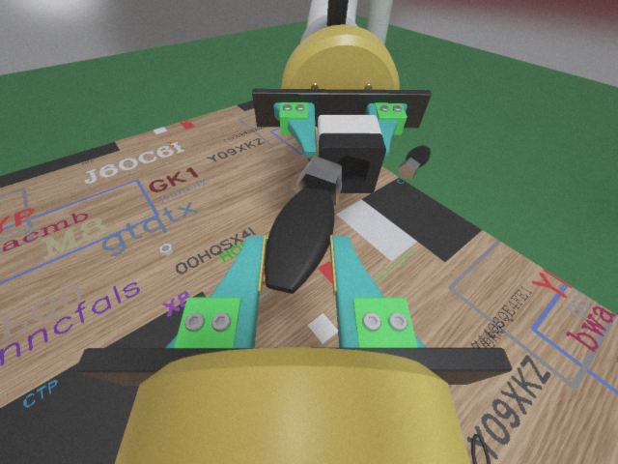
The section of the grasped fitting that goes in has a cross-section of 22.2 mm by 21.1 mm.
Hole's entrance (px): (349, 172)
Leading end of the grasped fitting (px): (323, 174)
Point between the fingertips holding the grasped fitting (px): (298, 238)
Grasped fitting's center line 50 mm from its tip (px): (292, 255)
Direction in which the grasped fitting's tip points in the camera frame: [0.28, -0.77, 0.58]
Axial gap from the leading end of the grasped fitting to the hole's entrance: 6.1 mm
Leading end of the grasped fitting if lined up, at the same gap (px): (350, 180)
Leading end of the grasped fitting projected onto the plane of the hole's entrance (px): (322, 166)

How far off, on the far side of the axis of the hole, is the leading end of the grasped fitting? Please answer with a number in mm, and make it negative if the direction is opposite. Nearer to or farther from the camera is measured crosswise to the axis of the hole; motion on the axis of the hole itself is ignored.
-6.8

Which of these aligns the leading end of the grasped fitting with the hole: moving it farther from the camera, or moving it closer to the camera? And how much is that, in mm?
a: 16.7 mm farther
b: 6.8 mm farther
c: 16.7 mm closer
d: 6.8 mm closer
b

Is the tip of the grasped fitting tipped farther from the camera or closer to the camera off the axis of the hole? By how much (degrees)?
Farther, 3°

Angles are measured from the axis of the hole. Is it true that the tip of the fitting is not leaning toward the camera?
Yes

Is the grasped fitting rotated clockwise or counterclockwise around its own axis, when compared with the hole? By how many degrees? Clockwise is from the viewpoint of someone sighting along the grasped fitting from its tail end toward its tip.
Counterclockwise, 8°

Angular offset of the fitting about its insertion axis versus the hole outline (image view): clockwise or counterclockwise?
counterclockwise

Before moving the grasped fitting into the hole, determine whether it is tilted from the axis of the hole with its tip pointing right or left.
Right
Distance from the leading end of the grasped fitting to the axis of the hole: 14.9 mm
